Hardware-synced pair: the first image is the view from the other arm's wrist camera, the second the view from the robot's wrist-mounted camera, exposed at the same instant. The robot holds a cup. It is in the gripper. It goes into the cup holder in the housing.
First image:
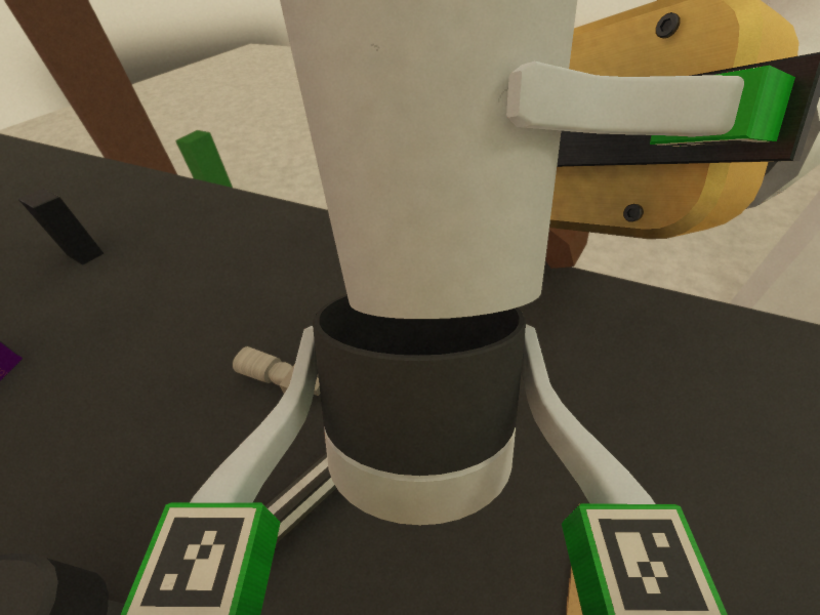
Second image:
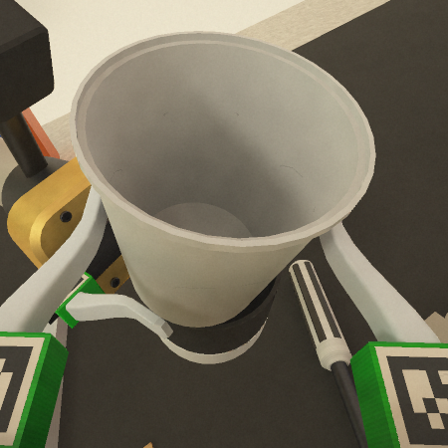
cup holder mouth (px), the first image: [418, 311]
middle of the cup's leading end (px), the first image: [442, 293]
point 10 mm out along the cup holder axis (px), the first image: [418, 271]
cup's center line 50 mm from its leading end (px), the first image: [429, 53]
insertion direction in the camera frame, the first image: [0.01, 0.94, 0.35]
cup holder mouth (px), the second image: [209, 253]
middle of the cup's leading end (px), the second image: [196, 257]
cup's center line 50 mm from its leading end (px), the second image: [216, 158]
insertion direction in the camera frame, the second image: [-0.01, 0.67, 0.74]
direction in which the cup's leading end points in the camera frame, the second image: [-0.12, 0.66, 0.74]
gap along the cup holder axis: 5 mm
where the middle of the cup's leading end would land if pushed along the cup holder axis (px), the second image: [196, 263]
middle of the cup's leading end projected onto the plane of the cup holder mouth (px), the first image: [442, 313]
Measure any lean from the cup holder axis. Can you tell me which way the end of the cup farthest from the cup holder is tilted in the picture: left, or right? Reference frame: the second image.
Right
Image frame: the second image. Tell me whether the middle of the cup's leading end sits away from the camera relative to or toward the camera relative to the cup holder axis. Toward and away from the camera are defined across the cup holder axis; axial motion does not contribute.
toward
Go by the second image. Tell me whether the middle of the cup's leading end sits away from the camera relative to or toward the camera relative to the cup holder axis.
toward
